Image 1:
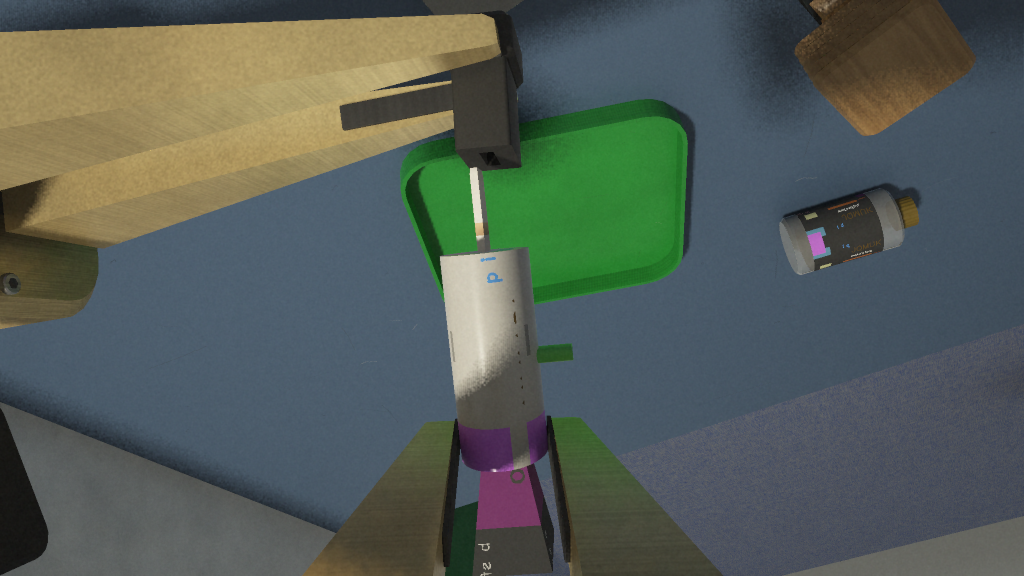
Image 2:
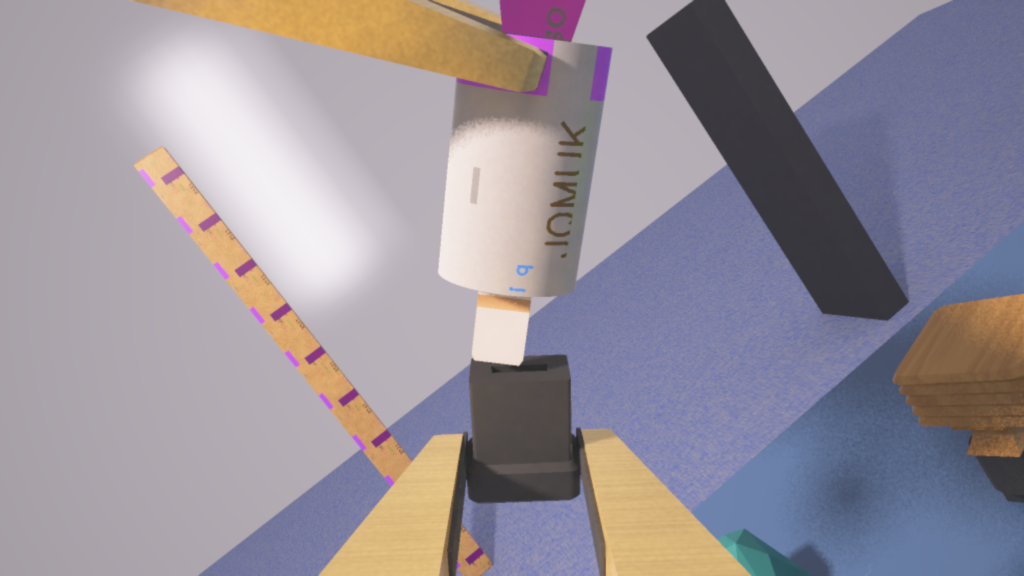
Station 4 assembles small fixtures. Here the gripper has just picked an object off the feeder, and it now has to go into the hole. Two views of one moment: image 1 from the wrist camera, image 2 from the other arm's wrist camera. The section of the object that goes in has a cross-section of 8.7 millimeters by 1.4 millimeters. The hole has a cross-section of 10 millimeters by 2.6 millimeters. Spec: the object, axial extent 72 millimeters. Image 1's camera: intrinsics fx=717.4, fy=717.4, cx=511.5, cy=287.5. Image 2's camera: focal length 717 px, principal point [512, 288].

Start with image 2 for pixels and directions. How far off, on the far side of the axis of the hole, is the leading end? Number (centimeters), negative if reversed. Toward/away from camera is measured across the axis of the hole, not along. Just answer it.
-0.21

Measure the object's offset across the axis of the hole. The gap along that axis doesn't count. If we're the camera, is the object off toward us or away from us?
toward us

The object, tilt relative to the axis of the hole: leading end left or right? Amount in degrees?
9 deg left

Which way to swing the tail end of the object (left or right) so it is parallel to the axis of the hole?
left

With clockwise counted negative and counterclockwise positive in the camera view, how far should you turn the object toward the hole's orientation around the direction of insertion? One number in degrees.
+2°

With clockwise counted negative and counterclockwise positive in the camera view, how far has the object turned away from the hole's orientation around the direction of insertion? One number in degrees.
-2°

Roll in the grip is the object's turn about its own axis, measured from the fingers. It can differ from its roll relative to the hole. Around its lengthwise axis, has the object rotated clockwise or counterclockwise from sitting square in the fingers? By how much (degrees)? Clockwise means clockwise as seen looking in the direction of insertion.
5 deg counterclockwise

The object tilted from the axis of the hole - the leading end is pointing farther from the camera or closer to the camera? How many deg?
1 deg closer

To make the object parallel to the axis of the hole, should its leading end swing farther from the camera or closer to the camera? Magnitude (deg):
1 deg farther
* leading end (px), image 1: [476, 169]
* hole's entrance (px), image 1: [490, 159]
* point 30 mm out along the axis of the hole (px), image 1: [500, 319]
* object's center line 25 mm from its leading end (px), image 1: [490, 305]
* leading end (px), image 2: [496, 361]
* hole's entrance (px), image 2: [519, 368]
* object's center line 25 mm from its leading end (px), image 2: [514, 219]
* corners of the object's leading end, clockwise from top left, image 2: [474, 357], [519, 362], [518, 365], [474, 360]
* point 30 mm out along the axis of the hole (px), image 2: [512, 200]
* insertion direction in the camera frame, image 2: [0.04, 0.94, 0.34]
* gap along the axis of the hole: 0.26 cm
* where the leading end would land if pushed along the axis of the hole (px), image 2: [497, 375]
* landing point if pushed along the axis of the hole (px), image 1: [475, 155]

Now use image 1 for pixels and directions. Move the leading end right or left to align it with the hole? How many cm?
0.27 cm right

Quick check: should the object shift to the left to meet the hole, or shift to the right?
It should shift to the right.
